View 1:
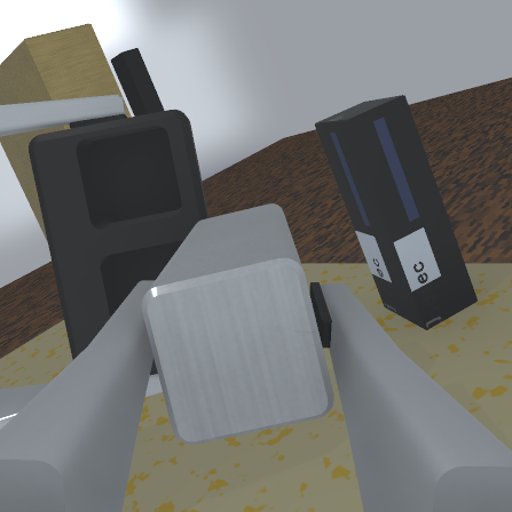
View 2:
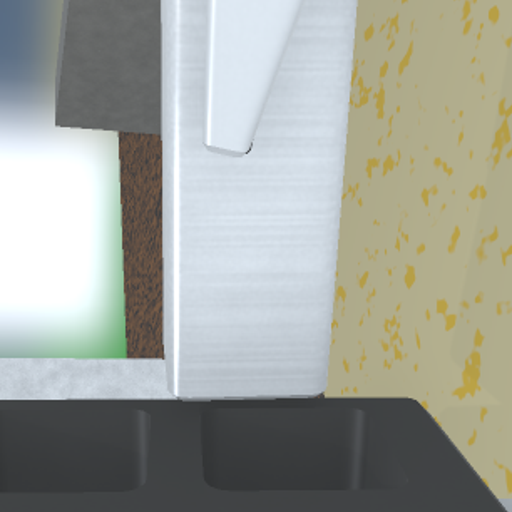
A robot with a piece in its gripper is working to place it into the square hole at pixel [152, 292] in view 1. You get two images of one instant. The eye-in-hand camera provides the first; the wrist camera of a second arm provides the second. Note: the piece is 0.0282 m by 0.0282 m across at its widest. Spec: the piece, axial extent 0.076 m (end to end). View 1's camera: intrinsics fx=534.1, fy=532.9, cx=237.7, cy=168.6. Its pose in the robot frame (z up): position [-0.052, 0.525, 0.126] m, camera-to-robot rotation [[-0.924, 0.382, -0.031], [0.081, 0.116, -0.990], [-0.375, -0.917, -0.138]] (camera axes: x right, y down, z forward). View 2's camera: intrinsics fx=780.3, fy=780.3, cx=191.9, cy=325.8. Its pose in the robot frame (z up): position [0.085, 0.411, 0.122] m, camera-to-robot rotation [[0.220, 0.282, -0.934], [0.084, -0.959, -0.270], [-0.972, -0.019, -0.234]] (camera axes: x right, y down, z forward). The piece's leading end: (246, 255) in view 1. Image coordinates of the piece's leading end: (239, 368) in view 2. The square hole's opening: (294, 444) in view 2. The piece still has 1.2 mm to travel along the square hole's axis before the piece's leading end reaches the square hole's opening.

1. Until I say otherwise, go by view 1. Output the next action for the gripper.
Swing the piece's tail end 5 degrees to the right, pivoting on its tip. Roll it 3 degrees clockwise, as seen from its tail end. Move the piece 29.2 mm to the left and 11.7 mm toward the bottom of the picture. Then slide it straight in.

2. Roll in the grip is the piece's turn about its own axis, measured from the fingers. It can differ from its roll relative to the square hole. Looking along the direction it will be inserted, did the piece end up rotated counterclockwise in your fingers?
Yes
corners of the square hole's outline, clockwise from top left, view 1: (97, 257), (189, 238), (206, 327), (116, 346)
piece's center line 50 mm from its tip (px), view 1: (242, 305)
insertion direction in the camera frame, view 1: [-0.05, -0.04, 1.00]
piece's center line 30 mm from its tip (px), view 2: (244, 212)
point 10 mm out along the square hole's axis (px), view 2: (297, 383)
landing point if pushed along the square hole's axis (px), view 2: (239, 374)
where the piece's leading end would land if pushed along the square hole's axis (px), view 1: (246, 254)

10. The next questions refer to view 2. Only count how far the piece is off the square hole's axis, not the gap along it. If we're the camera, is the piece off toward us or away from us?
away from us

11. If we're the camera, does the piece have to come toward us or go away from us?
toward us
